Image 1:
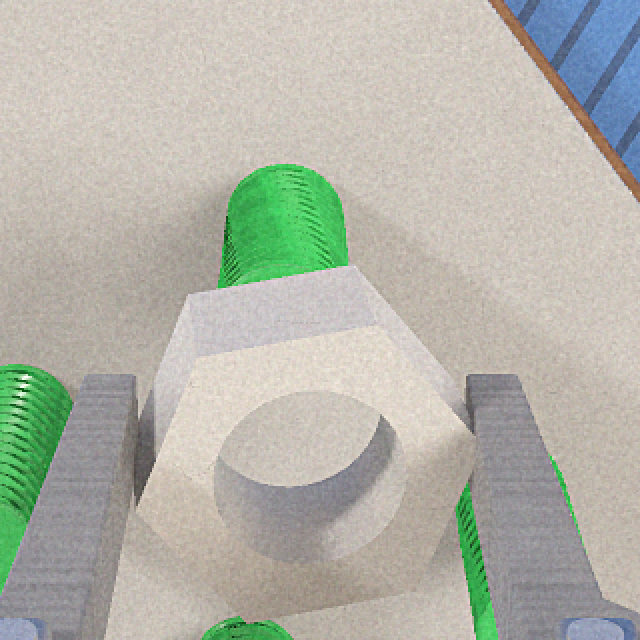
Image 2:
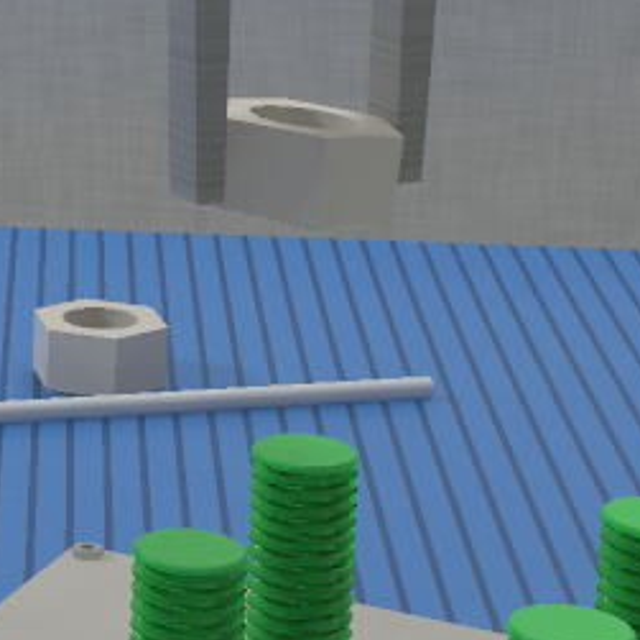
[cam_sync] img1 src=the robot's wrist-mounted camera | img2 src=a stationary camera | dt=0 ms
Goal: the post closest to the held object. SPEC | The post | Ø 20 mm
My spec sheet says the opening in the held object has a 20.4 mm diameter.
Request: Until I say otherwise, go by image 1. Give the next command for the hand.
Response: Tilt the held object's tail end 7° to the left, pivoting on its leading end. Move the held object 1.4 mm to the left and 9.6 mm away from the viewer. Then push it straight on.
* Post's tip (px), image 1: (282, 330)
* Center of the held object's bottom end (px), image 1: (292, 407)
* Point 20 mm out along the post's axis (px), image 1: (281, 392)
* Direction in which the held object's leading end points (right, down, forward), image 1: [-0.11, -0.37, 0.92]
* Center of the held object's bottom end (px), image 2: (292, 206)
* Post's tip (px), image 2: (305, 449)
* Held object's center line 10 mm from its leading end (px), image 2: (299, 154)
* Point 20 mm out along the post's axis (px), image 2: (309, 346)
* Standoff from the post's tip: 44.4 mm
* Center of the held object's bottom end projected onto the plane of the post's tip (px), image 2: (283, 432)
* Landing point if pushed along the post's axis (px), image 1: (293, 266)
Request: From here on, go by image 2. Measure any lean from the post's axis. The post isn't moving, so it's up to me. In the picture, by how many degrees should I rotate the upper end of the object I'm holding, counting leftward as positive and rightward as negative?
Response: 6°
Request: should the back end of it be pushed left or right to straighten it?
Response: left
